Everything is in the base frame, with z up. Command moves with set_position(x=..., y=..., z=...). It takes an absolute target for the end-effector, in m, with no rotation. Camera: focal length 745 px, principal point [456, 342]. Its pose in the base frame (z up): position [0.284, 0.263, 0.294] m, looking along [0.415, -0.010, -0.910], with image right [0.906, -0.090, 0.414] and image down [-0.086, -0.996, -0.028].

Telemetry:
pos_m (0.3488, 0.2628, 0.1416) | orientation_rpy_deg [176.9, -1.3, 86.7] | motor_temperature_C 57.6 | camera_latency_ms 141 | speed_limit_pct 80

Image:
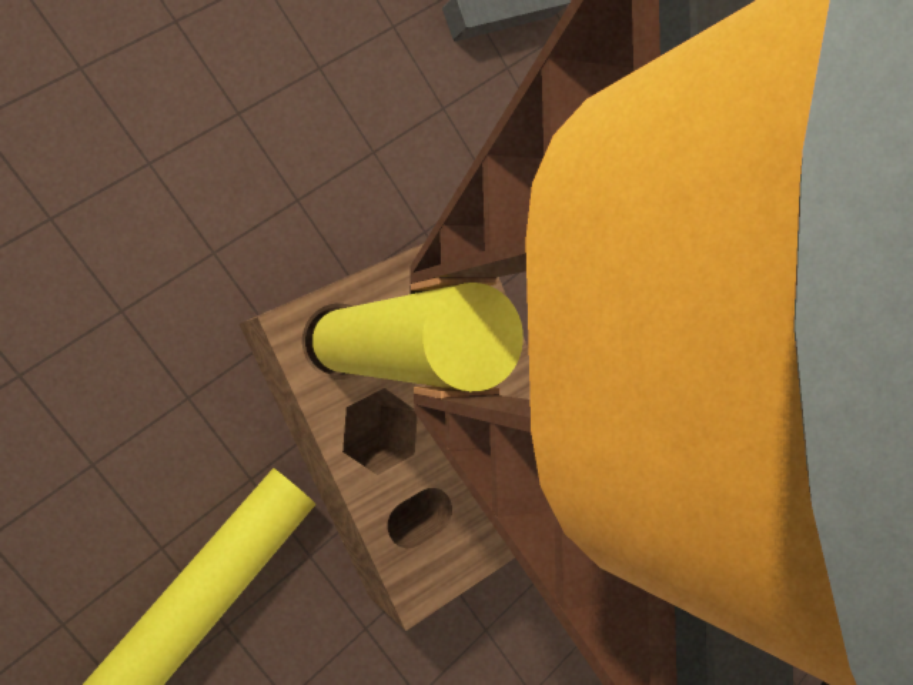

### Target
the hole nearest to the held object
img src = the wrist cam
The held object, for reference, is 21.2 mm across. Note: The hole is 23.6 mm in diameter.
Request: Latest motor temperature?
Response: 57.6 C
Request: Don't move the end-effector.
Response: set_position(x=0.3488, y=0.2628, z=0.1416)
